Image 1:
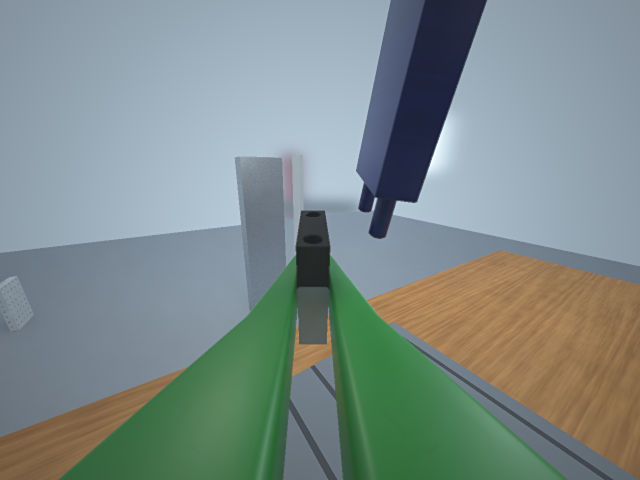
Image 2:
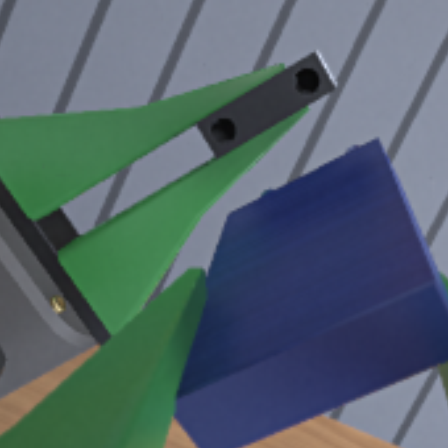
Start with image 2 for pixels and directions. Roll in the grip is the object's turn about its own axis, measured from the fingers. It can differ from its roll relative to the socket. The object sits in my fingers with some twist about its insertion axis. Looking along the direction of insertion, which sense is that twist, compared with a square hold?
Counterclockwise

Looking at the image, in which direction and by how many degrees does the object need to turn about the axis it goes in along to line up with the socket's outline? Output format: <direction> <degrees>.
counterclockwise 2

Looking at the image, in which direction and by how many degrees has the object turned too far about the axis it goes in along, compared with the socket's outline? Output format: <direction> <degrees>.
clockwise 2

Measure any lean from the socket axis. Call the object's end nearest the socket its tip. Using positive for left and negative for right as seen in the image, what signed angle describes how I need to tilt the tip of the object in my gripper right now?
-2°

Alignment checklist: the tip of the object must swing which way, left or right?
right

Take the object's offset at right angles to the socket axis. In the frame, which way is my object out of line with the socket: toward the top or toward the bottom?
bottom

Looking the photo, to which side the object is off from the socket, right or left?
Right

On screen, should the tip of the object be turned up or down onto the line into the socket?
down
